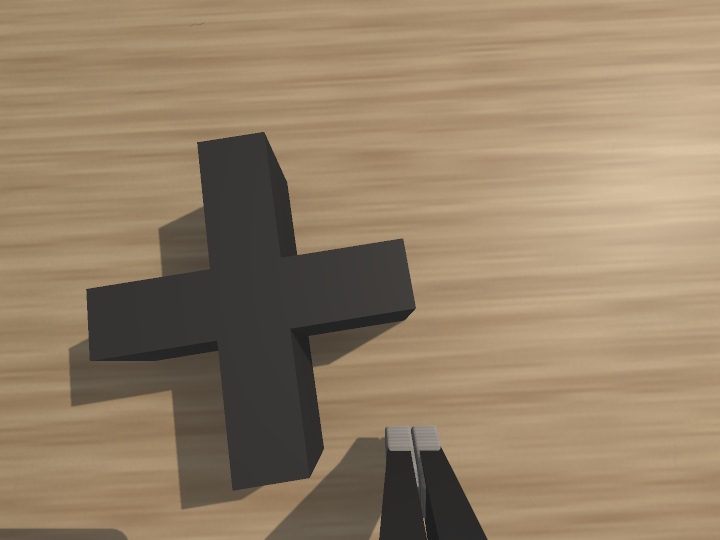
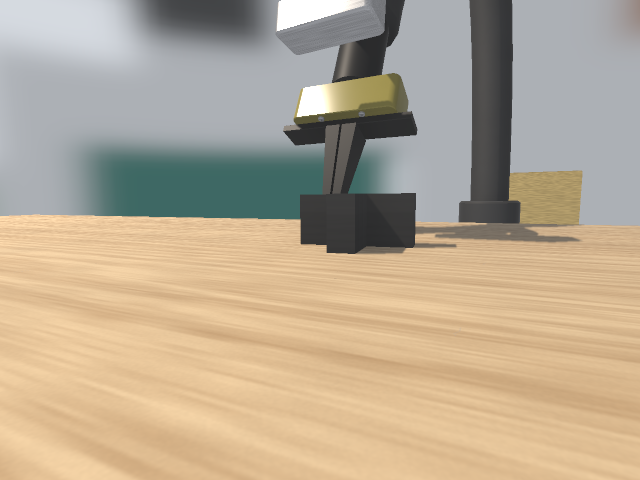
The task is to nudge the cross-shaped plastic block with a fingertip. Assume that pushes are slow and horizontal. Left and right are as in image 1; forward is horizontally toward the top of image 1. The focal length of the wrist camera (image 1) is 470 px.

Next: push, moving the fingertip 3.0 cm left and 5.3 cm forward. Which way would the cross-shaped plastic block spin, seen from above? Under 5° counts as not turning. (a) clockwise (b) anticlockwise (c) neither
b

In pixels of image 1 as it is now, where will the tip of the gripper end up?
(292, 229)

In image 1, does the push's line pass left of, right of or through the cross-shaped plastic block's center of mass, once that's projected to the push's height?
Right of it

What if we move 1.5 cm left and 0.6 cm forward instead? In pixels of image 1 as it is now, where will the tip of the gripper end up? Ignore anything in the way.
(350, 411)

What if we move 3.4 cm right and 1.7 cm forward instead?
(547, 370)

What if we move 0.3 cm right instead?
(421, 439)

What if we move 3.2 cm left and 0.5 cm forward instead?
(282, 419)

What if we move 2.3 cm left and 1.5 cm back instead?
(315, 503)

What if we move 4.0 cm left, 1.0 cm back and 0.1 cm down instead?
(246, 481)

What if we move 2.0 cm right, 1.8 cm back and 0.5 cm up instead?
(501, 527)
